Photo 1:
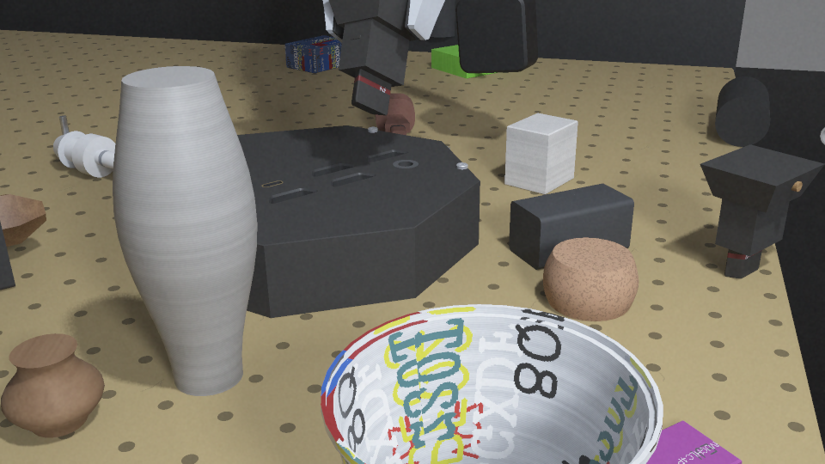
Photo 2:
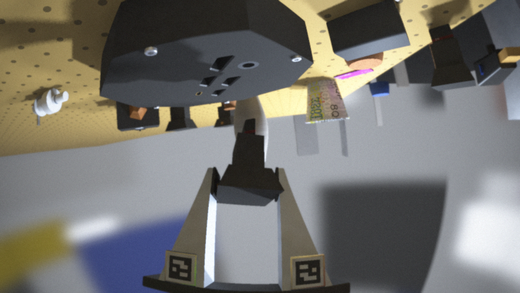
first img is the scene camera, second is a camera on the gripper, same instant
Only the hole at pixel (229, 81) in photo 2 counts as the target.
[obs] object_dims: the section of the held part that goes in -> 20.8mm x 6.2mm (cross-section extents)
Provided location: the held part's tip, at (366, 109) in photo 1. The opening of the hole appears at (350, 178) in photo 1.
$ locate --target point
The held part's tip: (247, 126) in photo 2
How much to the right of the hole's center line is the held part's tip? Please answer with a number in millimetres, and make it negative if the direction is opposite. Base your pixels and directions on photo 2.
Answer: 9

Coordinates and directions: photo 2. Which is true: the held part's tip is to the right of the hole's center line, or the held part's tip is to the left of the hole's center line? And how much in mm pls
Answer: right, 9 mm

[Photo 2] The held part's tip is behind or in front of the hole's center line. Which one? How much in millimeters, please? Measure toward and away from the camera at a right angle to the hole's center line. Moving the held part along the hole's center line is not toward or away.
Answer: in front, 2 mm

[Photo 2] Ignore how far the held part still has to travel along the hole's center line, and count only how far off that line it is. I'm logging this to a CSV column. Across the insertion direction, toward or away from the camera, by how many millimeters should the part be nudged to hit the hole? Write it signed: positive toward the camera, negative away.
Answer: -2

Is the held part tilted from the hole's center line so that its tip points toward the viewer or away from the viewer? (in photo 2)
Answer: away

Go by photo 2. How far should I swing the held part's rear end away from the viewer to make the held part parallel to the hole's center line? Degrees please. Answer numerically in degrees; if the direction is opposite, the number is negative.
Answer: 32

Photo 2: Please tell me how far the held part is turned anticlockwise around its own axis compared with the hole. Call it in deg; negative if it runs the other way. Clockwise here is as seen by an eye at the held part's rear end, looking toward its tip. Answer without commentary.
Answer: 12

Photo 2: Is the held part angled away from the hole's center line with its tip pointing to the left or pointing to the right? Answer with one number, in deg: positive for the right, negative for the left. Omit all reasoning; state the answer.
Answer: 8
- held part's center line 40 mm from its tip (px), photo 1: (379, 21)
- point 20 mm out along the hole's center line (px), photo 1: (348, 136)
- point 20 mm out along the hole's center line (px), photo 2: (232, 109)
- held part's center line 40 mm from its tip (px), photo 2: (245, 183)
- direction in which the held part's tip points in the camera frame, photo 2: [0.00, -0.87, 0.49]
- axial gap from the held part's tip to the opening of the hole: 33 mm
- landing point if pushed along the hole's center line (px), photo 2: (242, 79)
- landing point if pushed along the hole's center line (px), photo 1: (369, 180)

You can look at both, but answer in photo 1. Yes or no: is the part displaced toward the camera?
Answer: Yes

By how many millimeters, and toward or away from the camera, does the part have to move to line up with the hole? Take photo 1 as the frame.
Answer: 4 mm away from the camera.
